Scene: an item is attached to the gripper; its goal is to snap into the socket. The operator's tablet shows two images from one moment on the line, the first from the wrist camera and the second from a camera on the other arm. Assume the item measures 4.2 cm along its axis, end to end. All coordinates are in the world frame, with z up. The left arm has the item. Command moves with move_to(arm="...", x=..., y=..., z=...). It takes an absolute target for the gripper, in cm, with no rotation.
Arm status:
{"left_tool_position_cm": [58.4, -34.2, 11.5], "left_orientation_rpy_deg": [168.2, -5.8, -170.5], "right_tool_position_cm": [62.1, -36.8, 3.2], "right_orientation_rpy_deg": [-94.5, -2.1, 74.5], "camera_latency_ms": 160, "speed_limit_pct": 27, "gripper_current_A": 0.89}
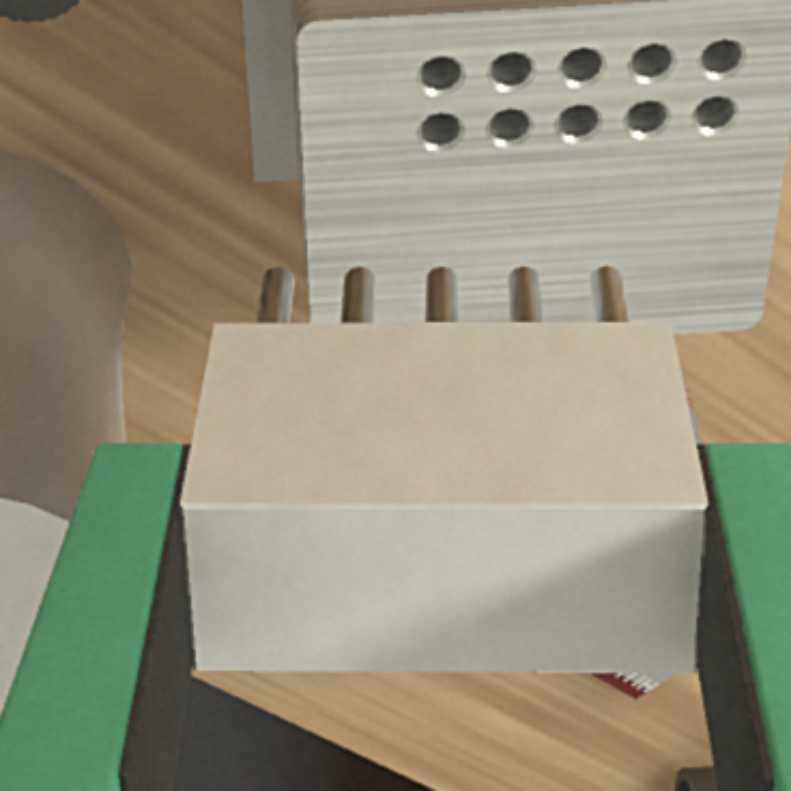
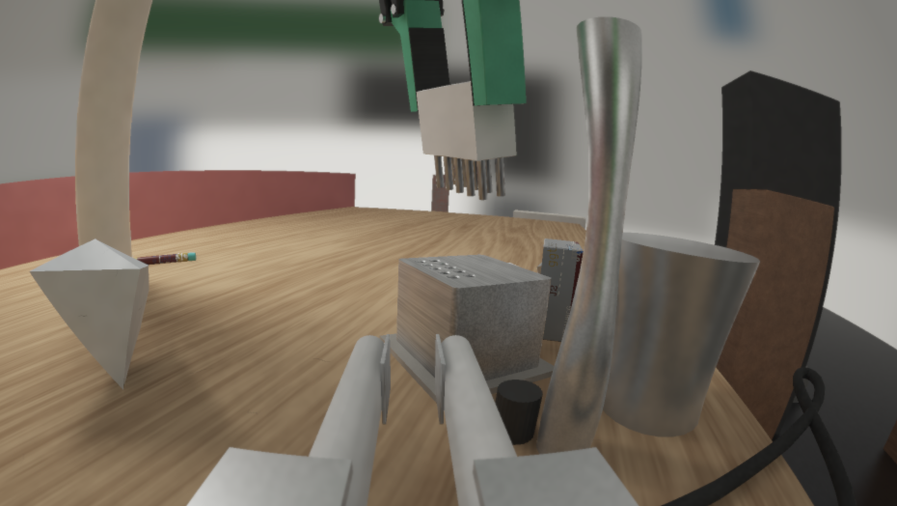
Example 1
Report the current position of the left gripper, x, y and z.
[58.4, -34.2, 11.5]
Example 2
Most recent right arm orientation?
[-94.5, -2.1, 74.5]
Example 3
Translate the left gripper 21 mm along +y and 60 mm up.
move_to(arm="left", x=58.4, y=-32.1, z=17.5)
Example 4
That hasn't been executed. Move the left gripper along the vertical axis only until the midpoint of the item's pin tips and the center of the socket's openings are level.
move_to(arm="left", x=58.4, y=-34.2, z=7.9)
